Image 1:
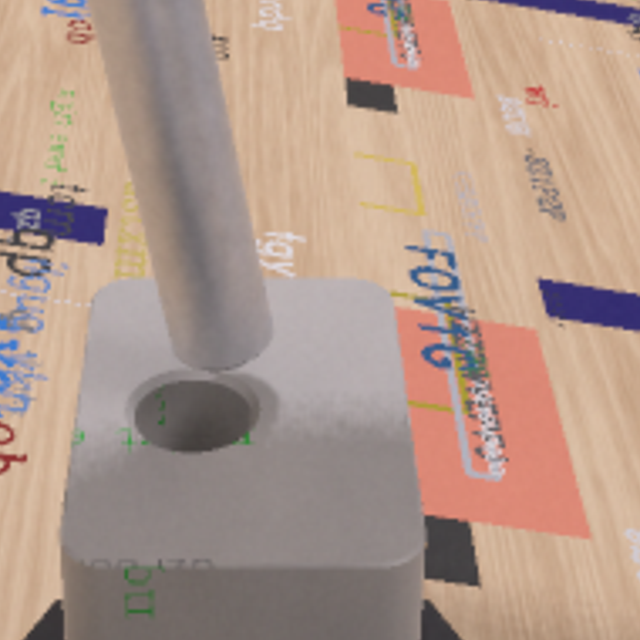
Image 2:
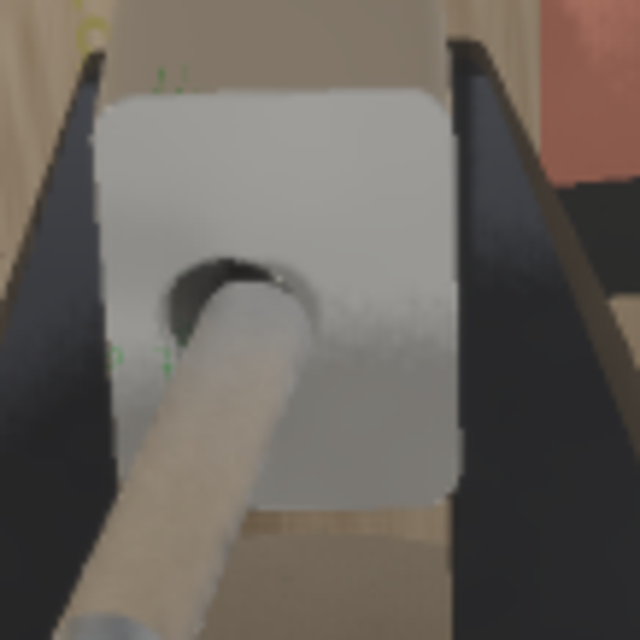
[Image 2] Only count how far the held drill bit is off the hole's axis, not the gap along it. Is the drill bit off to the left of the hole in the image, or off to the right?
It's off to the right.
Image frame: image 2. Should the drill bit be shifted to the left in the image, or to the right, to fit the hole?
It should be shifted to the left.
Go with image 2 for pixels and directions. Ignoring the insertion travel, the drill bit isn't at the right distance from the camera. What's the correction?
Move it farther from the camera.
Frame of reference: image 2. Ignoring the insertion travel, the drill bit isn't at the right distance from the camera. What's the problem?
It's too close to the camera.
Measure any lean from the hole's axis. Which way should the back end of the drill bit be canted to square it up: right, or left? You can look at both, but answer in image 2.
It should be canted right.
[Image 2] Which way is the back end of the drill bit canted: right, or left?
It's canted left.
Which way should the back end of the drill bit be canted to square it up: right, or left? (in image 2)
It should be canted right.
